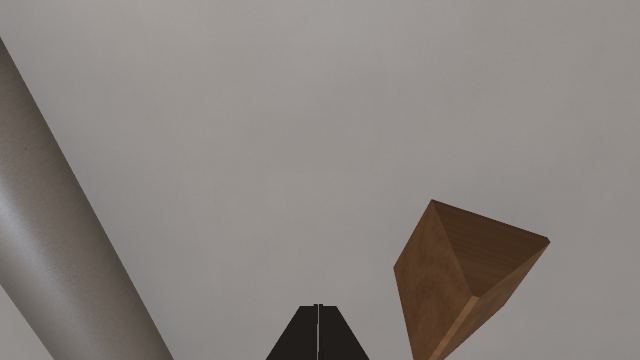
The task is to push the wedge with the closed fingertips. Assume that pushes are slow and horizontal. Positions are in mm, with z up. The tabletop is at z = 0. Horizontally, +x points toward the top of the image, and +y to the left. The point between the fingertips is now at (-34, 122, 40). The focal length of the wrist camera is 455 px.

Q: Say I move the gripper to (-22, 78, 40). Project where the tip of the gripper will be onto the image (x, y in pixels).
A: (479, 287)

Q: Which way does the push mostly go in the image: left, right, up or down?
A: right

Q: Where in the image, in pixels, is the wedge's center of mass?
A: (464, 277)

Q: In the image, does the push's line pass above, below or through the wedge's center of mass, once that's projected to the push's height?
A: Above it

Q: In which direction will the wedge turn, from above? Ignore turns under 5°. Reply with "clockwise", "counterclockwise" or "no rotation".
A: clockwise

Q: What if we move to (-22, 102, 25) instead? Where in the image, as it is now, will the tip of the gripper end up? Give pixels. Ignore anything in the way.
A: (382, 255)

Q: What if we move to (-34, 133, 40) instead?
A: (276, 321)

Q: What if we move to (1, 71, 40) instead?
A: (520, 216)
